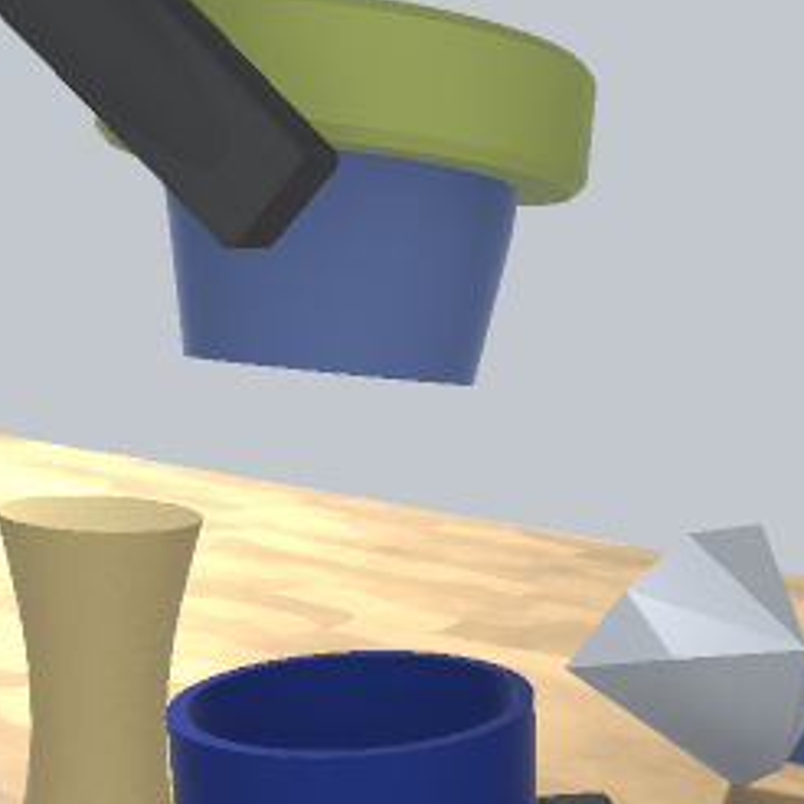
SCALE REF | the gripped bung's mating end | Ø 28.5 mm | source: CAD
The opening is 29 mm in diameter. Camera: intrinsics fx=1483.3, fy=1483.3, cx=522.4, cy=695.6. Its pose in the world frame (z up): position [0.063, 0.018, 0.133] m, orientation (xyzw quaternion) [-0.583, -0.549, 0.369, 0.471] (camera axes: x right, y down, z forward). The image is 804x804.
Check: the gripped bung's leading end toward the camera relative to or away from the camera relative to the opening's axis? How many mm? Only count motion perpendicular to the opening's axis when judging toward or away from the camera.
3 mm away

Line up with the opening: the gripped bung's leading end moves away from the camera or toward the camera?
Toward

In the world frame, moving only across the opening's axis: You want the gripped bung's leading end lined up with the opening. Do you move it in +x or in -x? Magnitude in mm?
3 mm +x

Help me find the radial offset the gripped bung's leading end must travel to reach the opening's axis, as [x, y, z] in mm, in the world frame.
[3.3, 0.3, 0.1]

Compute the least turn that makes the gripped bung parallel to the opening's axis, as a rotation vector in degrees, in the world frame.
[8, 3, 0]

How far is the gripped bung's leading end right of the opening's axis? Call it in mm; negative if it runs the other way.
0

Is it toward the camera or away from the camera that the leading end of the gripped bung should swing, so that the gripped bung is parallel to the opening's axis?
Away

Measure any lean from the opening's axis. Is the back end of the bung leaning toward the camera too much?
No
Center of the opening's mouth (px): (352, 697)
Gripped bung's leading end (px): (330, 370)
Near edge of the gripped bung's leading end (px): (331, 373)
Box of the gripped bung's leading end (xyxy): [183, 355, 473, 385]
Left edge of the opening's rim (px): (185, 707)
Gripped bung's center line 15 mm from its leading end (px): (344, 186)
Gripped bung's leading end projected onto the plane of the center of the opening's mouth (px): (348, 687)
